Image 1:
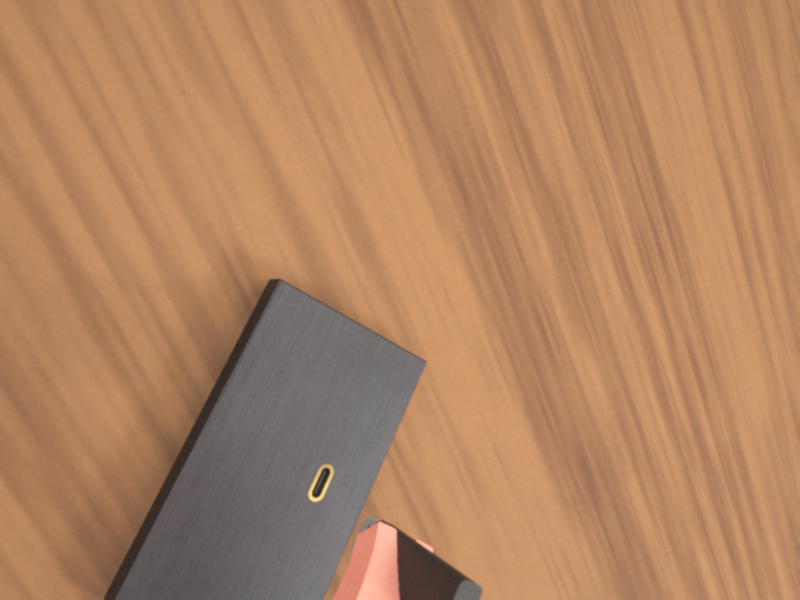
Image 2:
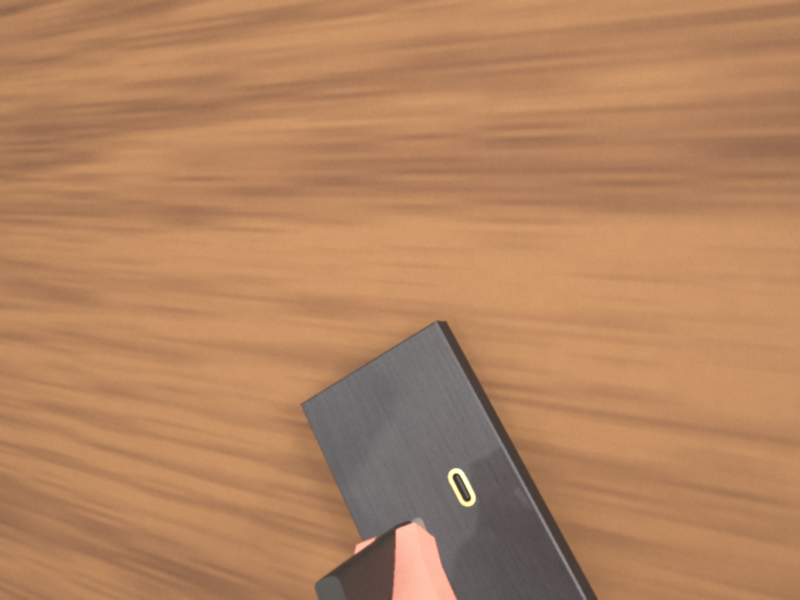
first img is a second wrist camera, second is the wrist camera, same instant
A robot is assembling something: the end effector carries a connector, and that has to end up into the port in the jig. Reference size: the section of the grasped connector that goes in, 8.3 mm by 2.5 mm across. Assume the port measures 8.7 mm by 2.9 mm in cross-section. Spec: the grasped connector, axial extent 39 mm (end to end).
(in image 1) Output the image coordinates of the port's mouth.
(321, 482)

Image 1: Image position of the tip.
(362, 532)

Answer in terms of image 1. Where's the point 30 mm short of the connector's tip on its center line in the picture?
(432, 588)

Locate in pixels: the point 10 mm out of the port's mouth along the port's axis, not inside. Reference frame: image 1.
(336, 493)

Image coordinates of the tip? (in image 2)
(423, 534)

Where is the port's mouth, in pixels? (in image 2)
(461, 487)

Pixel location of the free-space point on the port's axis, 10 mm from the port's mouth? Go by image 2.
(450, 496)

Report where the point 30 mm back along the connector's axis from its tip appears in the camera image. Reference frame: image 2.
(361, 586)

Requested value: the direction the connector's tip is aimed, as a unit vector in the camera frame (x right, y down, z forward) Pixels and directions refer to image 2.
[0.43, 0.04, 0.90]

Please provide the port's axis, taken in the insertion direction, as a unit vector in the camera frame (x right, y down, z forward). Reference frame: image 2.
[0.40, 0.05, 0.91]

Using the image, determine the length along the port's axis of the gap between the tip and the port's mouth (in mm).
30 mm

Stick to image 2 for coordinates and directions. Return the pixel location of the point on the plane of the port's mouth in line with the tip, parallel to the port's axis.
(463, 501)

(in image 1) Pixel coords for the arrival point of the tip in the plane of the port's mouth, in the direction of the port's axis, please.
(311, 493)

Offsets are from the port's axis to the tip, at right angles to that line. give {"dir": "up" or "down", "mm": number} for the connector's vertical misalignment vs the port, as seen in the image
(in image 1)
{"dir": "down", "mm": 2}

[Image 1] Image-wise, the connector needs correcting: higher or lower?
Higher

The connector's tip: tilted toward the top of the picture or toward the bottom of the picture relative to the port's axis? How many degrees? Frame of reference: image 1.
Down, 1 degree

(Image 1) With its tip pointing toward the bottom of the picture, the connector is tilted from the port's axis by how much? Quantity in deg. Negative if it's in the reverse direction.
1

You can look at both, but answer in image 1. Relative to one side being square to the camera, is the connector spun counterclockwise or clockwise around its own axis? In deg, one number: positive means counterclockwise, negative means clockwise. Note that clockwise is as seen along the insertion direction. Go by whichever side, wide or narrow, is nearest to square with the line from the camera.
11

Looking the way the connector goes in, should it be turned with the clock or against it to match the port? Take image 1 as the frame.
Against it

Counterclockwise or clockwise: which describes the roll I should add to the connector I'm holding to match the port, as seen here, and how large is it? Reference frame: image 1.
Counterclockwise, 4°.
